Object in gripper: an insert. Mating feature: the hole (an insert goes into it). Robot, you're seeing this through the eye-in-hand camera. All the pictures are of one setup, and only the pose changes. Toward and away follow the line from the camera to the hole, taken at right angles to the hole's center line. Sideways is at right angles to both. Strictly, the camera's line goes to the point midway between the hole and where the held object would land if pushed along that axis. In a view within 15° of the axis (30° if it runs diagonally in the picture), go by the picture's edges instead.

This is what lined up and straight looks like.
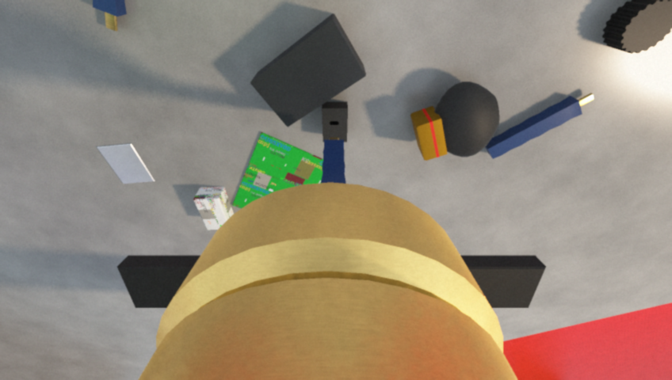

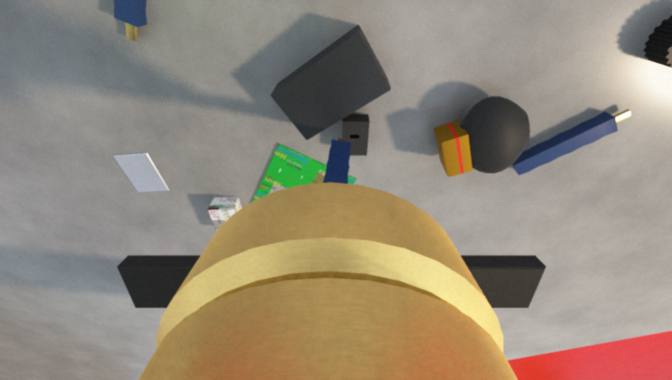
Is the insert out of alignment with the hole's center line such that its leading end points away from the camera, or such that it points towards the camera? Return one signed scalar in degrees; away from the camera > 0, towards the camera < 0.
1
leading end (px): (341, 140)
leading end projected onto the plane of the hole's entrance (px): (341, 132)
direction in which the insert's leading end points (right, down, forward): [0.08, -0.61, 0.79]

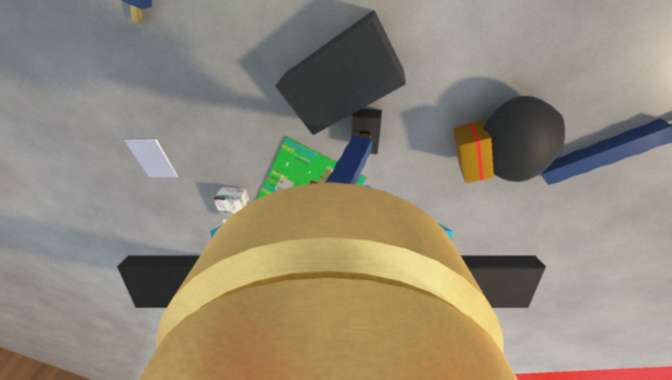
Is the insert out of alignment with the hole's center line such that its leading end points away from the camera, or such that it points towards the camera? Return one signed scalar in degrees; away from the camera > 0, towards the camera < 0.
-4
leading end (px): (366, 135)
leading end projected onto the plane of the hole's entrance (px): (366, 133)
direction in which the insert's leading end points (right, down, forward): [0.35, -0.66, 0.67]

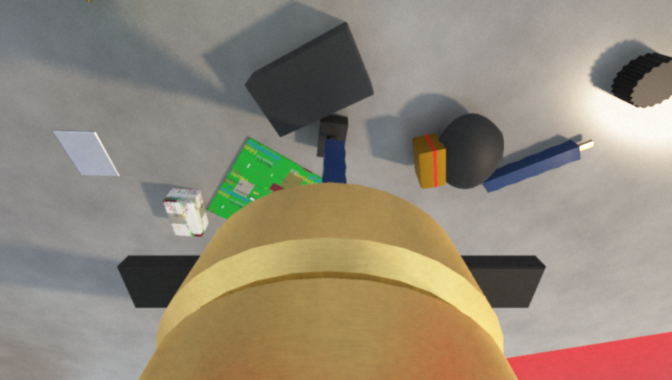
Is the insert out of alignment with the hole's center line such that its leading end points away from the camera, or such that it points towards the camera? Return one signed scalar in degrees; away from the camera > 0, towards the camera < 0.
0
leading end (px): (334, 138)
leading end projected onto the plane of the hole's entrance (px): (334, 137)
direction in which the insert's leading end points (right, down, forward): [0.01, -0.63, 0.78]

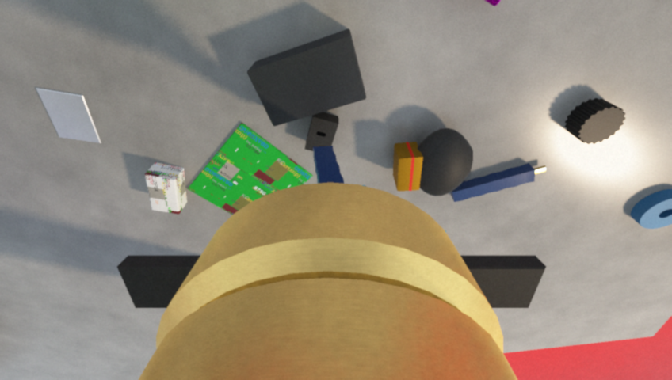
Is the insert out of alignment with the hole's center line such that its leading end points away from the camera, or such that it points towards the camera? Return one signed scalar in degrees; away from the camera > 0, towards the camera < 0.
8
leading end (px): (321, 147)
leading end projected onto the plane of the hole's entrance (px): (322, 136)
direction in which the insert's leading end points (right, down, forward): [-0.14, -0.53, 0.84]

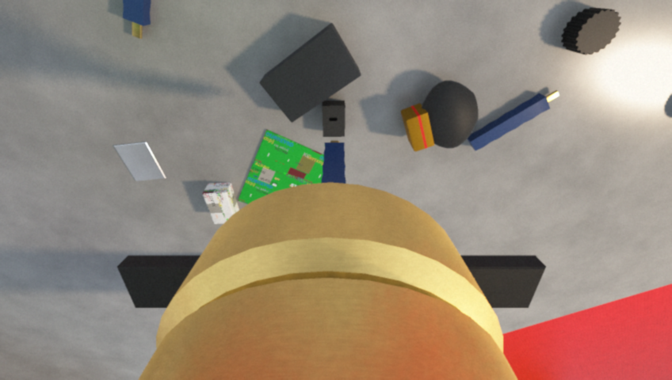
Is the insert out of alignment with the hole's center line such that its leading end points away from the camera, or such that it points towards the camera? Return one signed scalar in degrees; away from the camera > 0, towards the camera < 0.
0
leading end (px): (334, 142)
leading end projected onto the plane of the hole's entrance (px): (333, 115)
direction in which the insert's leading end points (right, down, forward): [0.01, -0.59, 0.81]

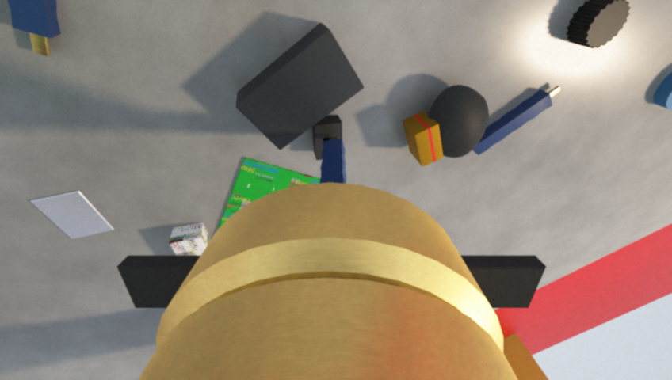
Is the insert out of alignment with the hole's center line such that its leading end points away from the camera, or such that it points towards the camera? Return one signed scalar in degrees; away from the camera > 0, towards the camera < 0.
5
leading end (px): (334, 138)
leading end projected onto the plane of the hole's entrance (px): (333, 136)
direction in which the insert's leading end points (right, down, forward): [0.00, -0.63, 0.78]
